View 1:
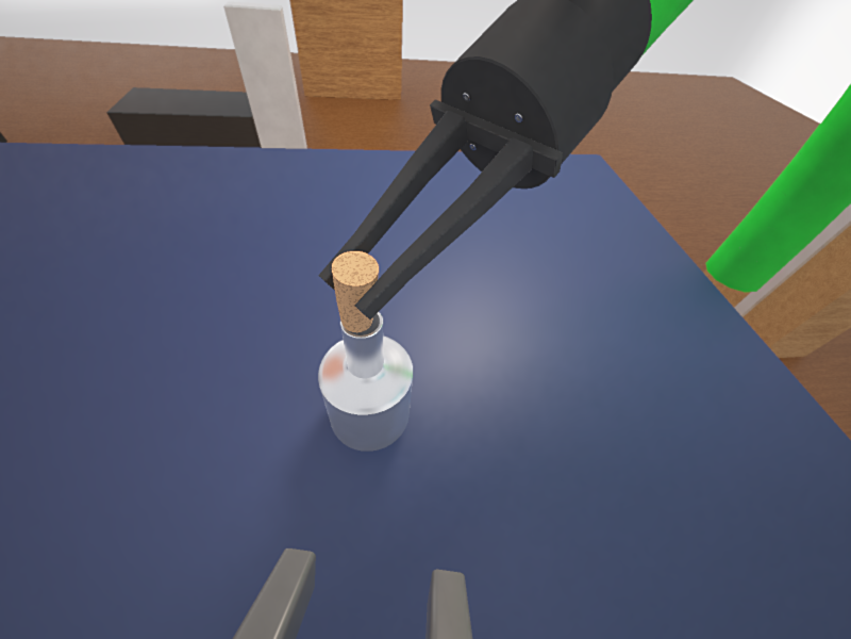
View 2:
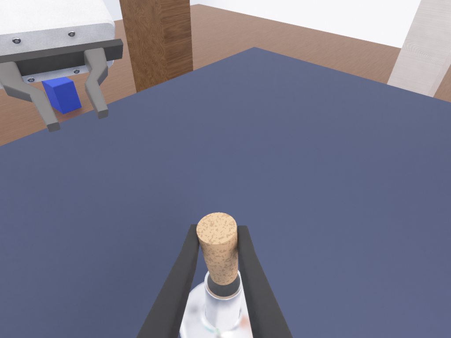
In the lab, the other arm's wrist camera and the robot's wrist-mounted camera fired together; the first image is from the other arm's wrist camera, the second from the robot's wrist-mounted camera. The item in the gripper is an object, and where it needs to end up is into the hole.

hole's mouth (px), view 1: [361, 321]
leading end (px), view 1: [356, 319]
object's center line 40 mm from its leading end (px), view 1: [355, 275]
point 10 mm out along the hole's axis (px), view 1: [360, 310]
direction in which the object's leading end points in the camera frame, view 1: [-0.14, 0.56, 0.82]
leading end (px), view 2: [223, 272]
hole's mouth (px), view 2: [223, 280]
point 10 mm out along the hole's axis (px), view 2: [224, 272]
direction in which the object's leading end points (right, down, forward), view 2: [0.09, 0.78, 0.62]
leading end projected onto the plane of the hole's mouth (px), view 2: [223, 275]
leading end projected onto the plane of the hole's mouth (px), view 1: [357, 324]
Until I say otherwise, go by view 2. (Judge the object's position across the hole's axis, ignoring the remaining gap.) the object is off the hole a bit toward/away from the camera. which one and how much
away, 3.5 mm
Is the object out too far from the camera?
Yes
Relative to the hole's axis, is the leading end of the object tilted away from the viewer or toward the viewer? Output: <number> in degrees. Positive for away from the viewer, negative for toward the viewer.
-1
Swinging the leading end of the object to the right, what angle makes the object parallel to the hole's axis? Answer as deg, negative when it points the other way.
-6
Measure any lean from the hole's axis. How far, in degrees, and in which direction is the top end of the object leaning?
6° to the left
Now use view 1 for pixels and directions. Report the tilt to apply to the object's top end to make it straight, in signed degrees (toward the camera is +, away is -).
-6°
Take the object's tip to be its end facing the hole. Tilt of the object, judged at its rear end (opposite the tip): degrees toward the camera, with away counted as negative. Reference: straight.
6°
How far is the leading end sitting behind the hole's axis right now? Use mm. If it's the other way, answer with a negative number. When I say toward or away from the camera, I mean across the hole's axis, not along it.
-2.1
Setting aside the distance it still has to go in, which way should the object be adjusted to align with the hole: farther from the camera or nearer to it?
Farther
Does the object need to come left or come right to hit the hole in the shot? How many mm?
Right, 2.8 mm
